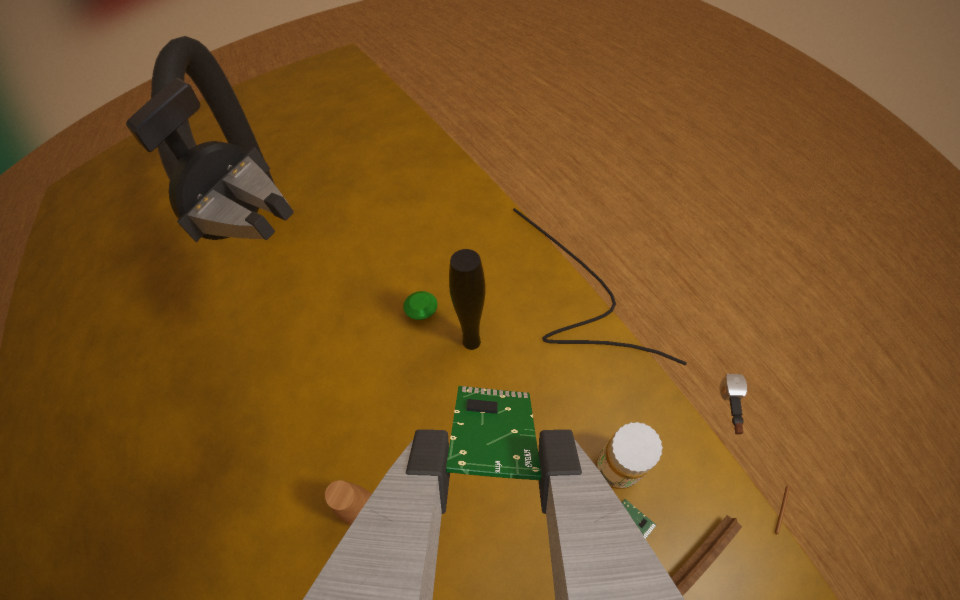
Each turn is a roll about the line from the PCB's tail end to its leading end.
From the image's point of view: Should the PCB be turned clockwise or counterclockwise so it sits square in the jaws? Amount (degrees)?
6.6° counterclockwise
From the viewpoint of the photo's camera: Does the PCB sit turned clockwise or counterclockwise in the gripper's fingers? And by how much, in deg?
6.6° clockwise
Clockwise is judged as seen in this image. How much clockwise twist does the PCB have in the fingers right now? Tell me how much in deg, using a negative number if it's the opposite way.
6.6
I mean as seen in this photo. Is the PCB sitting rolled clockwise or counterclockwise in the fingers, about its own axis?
Clockwise
